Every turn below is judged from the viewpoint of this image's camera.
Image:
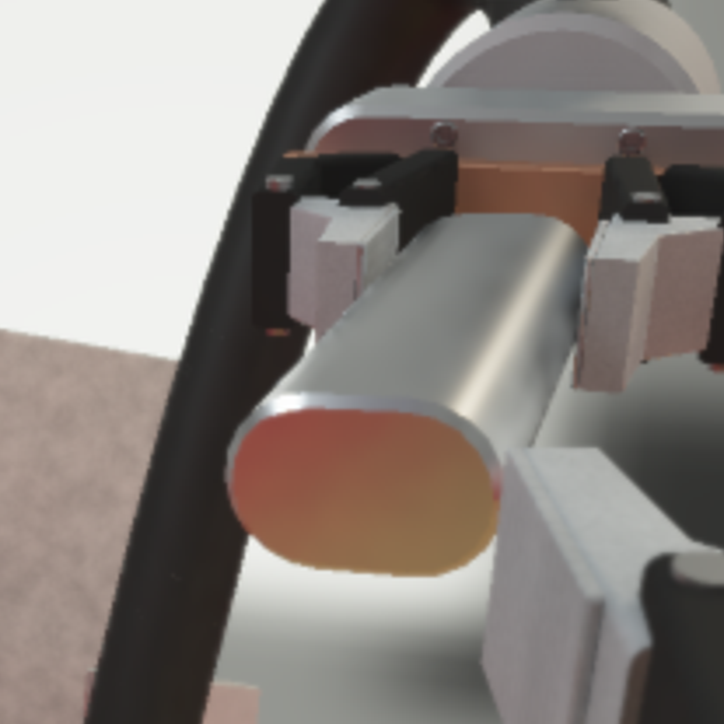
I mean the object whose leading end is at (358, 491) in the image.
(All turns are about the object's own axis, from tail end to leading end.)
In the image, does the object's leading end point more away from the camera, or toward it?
Toward

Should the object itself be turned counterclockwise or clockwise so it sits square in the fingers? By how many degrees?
3 degrees clockwise
